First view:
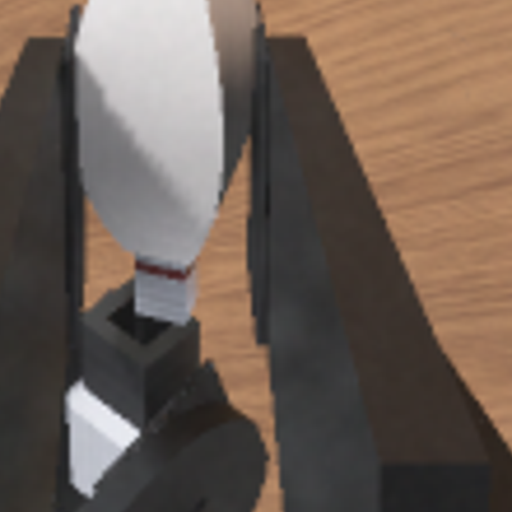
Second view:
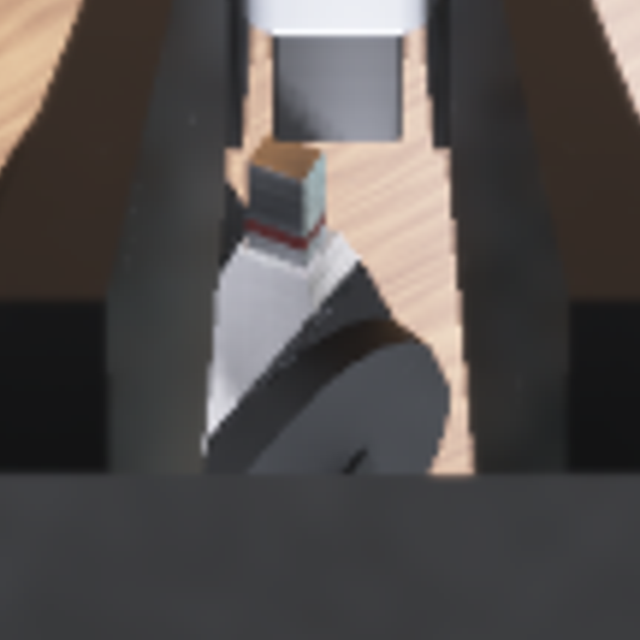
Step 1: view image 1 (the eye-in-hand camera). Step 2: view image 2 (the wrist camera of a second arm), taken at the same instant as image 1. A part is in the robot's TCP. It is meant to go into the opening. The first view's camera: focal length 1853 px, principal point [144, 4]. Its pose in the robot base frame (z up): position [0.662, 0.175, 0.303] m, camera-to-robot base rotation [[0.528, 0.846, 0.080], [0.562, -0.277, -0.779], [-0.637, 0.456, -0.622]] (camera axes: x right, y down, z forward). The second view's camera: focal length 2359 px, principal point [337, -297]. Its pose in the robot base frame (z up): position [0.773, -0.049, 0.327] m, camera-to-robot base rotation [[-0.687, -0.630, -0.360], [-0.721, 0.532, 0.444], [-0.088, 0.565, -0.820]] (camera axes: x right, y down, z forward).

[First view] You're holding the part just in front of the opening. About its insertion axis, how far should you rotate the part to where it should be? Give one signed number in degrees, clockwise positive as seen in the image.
+26°
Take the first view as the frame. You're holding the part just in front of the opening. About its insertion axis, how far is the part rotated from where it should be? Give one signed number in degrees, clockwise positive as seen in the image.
-26°
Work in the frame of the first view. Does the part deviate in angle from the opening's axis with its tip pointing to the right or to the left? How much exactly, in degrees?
0 degrees
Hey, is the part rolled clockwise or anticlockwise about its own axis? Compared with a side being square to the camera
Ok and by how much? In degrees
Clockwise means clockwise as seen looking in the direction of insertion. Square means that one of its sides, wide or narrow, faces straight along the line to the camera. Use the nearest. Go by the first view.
Hard to tell from this view: probably between 31 degrees clockwise and 1 degree clockwise. A closer look or another angle would help.
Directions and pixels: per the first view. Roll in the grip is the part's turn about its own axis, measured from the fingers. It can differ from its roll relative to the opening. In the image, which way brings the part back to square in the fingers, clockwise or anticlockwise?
anticlockwise
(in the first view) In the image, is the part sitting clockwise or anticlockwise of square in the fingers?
clockwise
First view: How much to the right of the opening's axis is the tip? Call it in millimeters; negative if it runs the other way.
2
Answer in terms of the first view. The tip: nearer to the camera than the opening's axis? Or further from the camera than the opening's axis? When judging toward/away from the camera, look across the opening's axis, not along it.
Nearer
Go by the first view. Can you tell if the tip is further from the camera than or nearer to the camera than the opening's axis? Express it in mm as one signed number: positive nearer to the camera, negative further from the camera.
3
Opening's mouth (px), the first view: [139, 320]
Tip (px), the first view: [166, 306]
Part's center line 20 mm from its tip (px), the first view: [166, 135]
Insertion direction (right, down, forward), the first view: [0.01, 0.79, 0.61]
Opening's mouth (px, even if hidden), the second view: [337, 104]
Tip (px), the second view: [285, 156]
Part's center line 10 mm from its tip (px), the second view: [287, 259]
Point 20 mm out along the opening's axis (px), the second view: [337, 311]
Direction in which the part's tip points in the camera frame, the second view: [0.00, -0.84, -0.55]
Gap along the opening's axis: 5 mm
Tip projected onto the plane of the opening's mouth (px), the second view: [284, 106]
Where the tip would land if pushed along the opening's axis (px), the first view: [166, 342]
